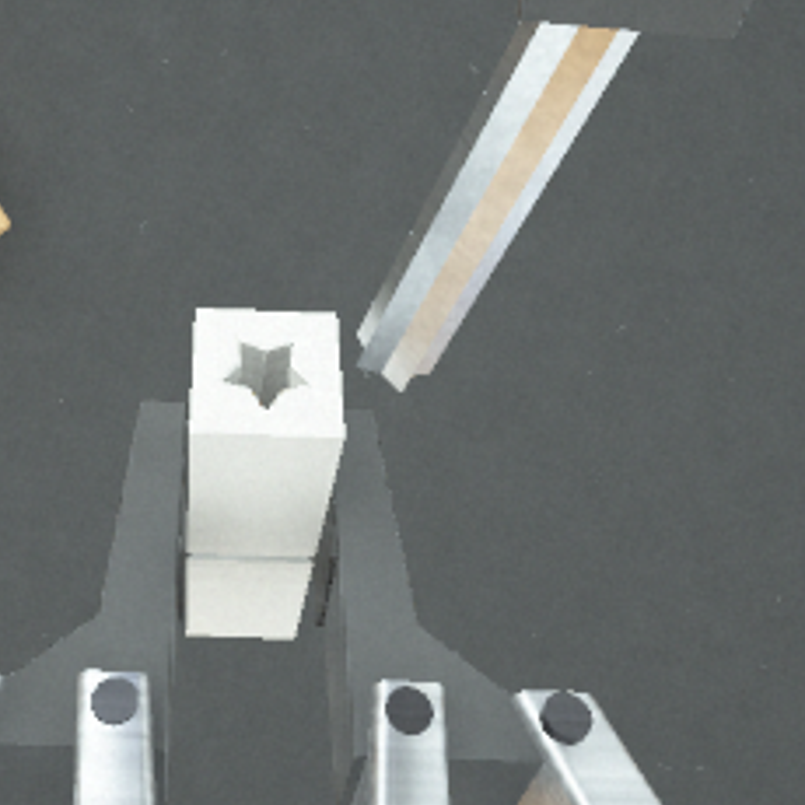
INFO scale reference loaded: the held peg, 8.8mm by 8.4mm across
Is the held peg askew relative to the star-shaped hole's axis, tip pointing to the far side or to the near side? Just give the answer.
near side
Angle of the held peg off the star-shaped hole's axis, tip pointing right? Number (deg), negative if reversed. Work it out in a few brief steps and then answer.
Tip at [388, 361]
30 mm back along its center line: [525, 120]
If it were straight, that would be at [451, 141]
The difference has a component of 75.9 px right
At about 12.08 px/mm, that's 75.9 / 12.08 = 6.3 mm
Its rear end leans asin(6.3 / 30) = 12° that way, so its tip points left
Answer: -12
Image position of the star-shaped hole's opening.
[266, 369]
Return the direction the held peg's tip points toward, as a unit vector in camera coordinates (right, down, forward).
[-0.29, 0.71, 0.64]
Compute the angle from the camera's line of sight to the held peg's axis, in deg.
53°
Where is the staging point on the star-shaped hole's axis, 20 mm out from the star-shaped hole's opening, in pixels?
[282, 241]
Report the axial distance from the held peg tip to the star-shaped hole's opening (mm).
2.6 mm
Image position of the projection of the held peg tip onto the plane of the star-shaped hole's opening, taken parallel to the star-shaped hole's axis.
[384, 375]
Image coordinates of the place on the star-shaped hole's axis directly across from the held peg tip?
[268, 355]
